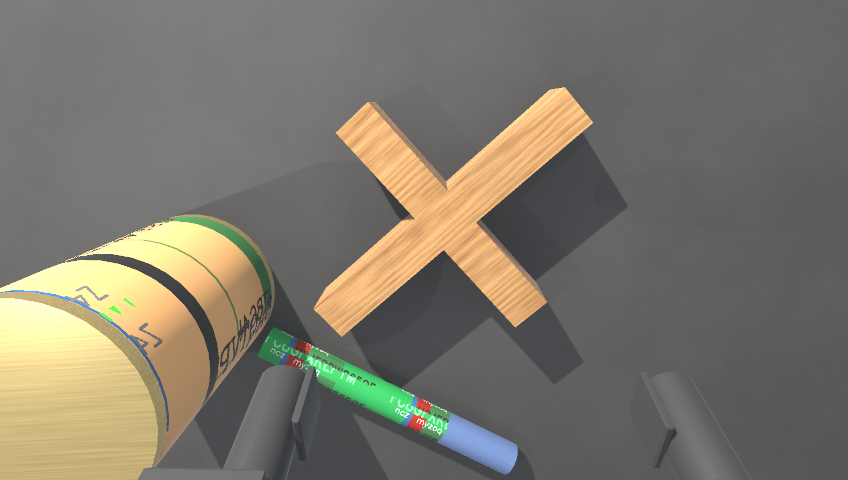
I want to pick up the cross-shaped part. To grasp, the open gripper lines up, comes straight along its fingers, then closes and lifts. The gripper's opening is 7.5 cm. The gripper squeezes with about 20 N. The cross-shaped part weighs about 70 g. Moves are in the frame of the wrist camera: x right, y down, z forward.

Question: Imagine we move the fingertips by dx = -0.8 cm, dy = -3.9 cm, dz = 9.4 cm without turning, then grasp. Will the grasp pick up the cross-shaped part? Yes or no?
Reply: No

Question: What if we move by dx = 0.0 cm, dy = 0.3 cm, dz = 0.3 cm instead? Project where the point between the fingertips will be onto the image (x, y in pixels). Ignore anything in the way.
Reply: (473, 397)

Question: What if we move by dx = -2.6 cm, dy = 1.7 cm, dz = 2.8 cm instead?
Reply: (375, 419)

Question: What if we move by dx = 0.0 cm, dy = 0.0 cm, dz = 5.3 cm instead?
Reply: (459, 343)

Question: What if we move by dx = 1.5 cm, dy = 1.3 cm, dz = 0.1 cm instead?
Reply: (536, 441)

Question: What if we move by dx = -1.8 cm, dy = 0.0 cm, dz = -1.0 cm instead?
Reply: (396, 401)

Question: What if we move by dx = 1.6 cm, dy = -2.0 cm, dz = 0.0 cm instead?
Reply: (540, 304)
